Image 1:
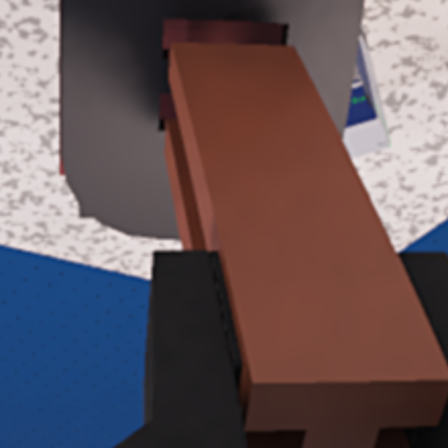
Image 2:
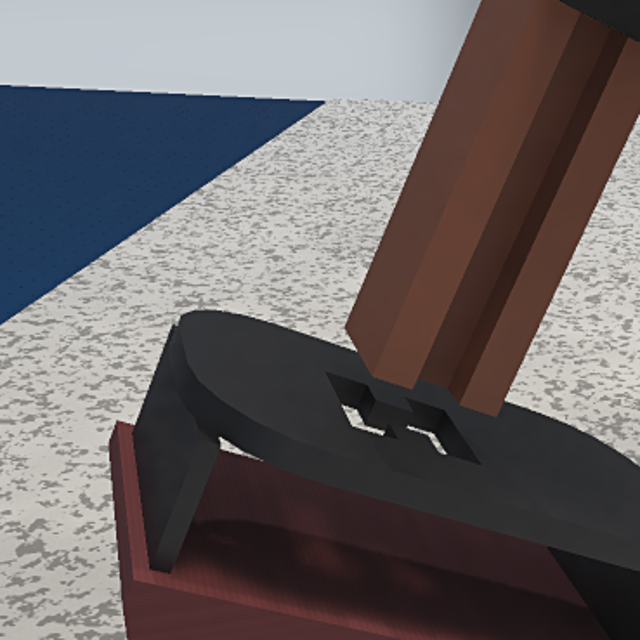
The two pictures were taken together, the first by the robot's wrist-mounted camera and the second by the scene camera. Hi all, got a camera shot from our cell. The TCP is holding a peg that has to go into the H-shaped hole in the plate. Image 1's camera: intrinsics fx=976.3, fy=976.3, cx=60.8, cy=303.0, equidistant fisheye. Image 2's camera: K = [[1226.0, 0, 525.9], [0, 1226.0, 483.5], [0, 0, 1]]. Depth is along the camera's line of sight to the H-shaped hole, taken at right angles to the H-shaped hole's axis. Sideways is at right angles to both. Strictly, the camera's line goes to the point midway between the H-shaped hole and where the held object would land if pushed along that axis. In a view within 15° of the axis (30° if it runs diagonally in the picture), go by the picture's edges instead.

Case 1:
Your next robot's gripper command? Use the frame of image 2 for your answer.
Move the peg 0.5 mm right. Then push it straight in.
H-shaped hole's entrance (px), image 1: (222, 77)
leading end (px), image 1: (228, 100)
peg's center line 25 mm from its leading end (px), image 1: (251, 171)
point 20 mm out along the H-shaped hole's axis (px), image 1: (239, 129)
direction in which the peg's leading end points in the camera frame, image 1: [0.00, -0.62, 0.78]
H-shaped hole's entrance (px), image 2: (401, 417)
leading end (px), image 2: (418, 371)
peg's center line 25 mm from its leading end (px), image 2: (482, 229)
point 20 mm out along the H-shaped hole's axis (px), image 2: (450, 306)
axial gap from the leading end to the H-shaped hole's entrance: 8.2 mm
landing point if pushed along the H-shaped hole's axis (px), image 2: (398, 416)
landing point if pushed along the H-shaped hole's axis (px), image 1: (221, 80)
